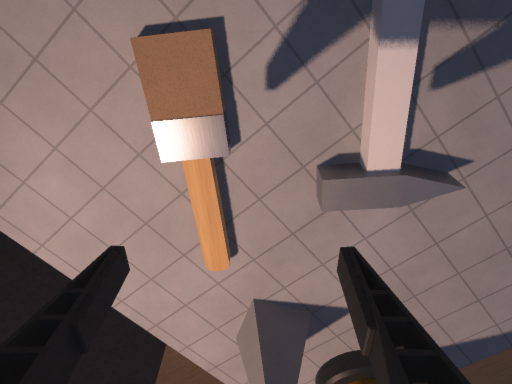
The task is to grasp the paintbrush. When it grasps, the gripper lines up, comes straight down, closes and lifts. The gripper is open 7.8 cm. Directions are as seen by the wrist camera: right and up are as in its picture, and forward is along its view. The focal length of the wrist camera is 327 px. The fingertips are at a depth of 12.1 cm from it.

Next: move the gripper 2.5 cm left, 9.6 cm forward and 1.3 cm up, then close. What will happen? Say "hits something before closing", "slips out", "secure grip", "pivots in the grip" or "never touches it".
never touches it
